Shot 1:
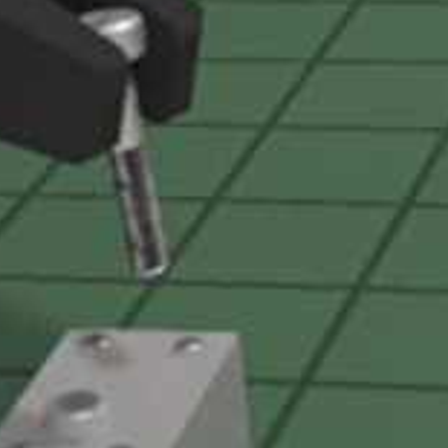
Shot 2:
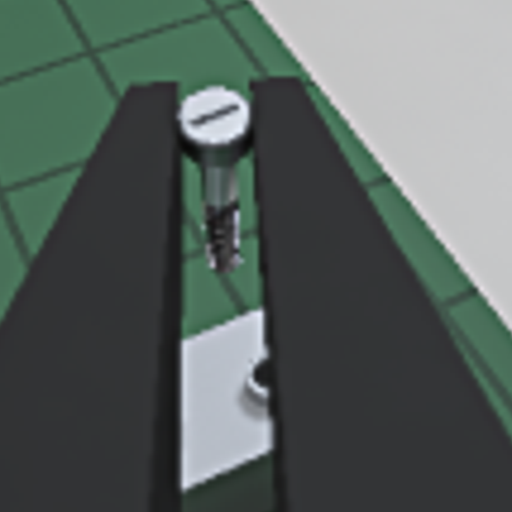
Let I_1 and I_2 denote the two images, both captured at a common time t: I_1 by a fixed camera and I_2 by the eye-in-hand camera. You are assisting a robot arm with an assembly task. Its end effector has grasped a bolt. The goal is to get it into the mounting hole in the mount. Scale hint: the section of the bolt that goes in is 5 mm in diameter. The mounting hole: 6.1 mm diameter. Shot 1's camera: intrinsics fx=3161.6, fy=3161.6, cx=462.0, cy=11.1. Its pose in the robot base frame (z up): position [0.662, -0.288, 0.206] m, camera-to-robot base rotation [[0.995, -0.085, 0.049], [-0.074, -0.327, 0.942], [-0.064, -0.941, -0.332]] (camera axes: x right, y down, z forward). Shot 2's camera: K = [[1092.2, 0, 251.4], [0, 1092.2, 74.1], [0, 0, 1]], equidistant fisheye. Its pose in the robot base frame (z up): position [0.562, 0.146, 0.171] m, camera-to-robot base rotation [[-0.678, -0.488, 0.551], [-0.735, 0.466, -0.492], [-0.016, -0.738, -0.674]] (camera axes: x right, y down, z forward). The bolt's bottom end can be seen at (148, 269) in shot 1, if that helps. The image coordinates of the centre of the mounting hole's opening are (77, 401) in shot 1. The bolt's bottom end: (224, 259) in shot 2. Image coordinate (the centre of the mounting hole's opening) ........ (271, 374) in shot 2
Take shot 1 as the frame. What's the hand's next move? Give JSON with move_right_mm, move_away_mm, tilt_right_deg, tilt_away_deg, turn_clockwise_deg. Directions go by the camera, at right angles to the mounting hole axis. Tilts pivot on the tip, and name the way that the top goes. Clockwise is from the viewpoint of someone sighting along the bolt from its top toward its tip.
{"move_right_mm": -11.0, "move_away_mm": 1.7, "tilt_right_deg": 4, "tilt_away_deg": -4, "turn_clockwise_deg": 0}
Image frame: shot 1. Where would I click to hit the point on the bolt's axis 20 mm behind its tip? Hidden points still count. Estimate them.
(121, 121)
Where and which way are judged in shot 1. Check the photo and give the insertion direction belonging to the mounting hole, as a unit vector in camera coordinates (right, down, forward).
[0.06, 0.94, 0.33]
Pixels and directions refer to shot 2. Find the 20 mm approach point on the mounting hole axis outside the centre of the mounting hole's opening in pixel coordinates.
(271, 299)
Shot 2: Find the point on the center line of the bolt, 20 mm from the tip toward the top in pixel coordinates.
(218, 179)
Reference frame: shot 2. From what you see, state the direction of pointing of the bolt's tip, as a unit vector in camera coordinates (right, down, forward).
[0.01, 0.66, 0.75]
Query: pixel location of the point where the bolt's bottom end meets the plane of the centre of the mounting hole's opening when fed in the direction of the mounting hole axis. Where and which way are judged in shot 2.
(228, 328)
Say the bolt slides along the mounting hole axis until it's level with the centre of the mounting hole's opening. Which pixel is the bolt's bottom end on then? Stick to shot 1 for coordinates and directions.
(162, 396)
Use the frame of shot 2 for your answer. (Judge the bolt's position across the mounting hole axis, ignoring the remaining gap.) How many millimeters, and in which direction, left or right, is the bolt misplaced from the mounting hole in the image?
6.6 mm, left
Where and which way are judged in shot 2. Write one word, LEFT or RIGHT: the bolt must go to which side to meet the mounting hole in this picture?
RIGHT
